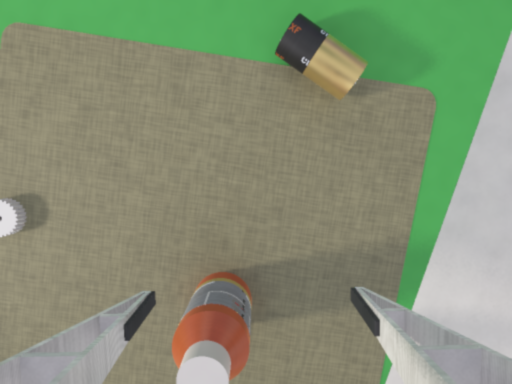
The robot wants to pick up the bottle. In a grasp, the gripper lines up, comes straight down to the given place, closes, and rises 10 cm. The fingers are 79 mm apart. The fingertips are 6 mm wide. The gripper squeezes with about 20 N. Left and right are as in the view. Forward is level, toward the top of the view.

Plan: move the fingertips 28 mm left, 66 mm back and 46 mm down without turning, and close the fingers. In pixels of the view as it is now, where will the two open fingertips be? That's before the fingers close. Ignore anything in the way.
[134, 376] and [274, 374]

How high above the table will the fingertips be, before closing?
95 mm

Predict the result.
It's held firmly, and lifts cleanly.

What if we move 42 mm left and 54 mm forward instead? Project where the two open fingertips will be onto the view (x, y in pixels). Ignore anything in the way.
[46, 163] and [247, 159]

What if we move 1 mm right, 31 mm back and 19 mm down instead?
[172, 343] and [339, 340]
